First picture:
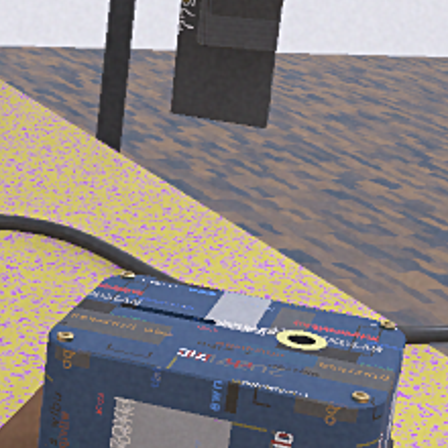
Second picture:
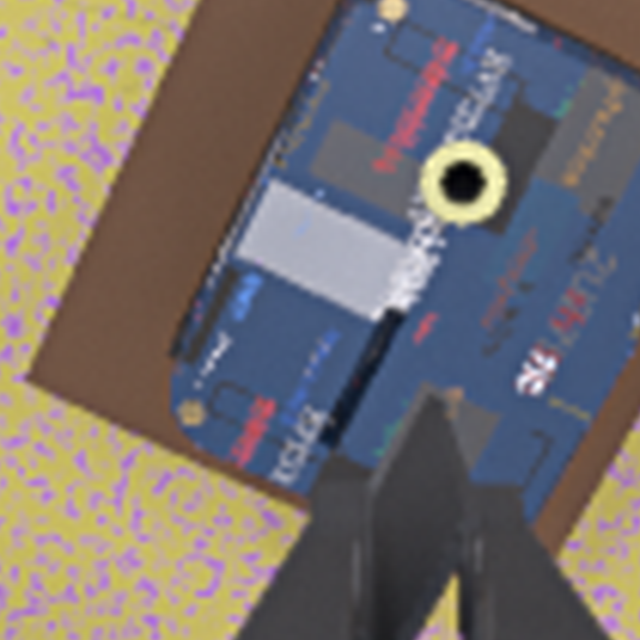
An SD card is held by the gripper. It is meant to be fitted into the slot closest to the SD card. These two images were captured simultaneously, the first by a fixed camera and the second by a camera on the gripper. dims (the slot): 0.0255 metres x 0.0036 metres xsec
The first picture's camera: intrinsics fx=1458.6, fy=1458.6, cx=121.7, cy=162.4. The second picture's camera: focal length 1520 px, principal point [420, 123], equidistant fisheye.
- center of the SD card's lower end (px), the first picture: [218, 119]
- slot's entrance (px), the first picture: [167, 313]
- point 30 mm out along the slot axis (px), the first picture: [180, 200]
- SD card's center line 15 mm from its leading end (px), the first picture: [224, 60]
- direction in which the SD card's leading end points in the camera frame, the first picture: [-0.08, 0.94, 0.32]
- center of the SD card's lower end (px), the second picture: [391, 478]
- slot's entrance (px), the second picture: [361, 378]
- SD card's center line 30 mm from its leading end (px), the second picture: [420, 604]
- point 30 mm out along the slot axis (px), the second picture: [362, 455]
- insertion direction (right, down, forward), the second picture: [-0.04, -0.19, 0.98]
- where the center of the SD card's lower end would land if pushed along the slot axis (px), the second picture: [384, 339]
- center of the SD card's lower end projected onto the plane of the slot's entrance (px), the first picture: [194, 319]

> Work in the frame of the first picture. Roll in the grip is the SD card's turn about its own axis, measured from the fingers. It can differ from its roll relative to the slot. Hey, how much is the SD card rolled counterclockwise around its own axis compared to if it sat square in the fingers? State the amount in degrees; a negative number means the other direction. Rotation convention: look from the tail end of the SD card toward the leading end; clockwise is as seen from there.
-27

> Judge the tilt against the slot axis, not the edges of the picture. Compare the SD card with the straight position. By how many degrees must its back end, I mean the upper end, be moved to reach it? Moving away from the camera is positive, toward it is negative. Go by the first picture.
+5°

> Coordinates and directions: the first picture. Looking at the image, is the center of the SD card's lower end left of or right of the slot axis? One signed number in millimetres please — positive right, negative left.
7

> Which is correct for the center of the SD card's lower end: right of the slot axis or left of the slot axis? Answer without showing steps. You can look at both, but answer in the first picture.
right

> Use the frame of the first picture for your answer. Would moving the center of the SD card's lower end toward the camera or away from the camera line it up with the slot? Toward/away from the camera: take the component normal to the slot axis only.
away

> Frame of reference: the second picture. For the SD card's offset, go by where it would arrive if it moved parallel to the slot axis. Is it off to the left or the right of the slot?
right

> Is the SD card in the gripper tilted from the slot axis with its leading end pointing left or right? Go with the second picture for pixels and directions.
left

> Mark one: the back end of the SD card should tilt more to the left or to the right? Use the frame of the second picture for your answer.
left
